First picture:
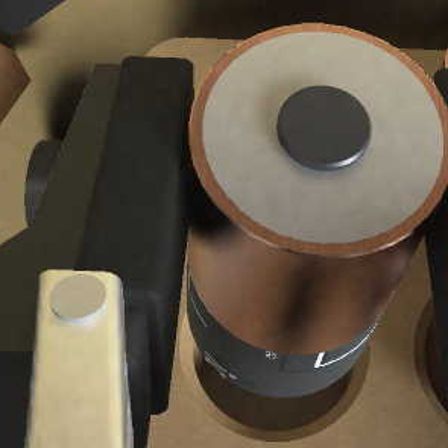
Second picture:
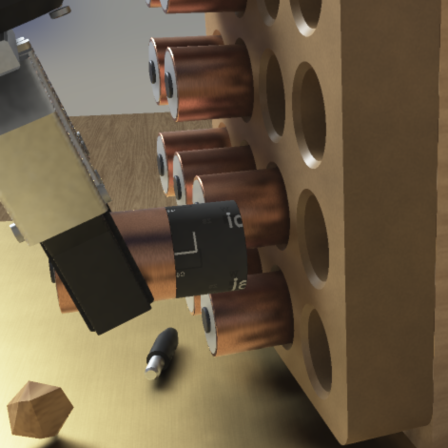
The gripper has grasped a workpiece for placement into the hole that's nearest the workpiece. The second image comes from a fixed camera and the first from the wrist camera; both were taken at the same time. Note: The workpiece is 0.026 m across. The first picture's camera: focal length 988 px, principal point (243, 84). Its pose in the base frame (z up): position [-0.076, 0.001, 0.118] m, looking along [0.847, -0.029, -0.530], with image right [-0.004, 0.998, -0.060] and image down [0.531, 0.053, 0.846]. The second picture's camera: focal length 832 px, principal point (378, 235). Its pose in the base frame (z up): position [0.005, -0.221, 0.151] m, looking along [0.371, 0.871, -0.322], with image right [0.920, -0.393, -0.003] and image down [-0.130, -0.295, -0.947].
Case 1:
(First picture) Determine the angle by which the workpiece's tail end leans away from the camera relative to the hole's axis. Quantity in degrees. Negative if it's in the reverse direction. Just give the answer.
0

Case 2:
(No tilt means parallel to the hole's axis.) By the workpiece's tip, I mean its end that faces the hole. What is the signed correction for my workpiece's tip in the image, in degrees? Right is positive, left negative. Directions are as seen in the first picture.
3°

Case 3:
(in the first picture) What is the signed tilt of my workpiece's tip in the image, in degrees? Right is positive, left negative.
-3°

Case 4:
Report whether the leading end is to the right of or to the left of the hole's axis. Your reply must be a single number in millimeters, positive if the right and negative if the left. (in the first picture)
0.2

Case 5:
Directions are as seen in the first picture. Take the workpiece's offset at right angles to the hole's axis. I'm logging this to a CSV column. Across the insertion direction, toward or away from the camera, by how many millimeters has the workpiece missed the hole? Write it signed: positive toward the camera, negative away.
1.4
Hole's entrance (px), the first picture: (274, 343)
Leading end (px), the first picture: (279, 304)
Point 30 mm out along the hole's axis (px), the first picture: (281, 274)
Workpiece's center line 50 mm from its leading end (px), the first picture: (323, 130)
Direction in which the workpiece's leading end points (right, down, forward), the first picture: [-0.05, 0.53, 0.85]
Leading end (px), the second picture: (238, 244)
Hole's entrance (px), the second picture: (311, 239)
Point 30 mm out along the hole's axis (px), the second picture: (212, 252)
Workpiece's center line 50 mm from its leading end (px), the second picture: (55, 266)
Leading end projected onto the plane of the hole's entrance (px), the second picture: (311, 234)
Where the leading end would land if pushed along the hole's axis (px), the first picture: (274, 351)

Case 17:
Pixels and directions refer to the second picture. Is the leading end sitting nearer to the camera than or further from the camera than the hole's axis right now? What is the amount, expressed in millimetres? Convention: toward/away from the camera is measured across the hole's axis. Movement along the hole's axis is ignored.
Nearer, 0.4 mm
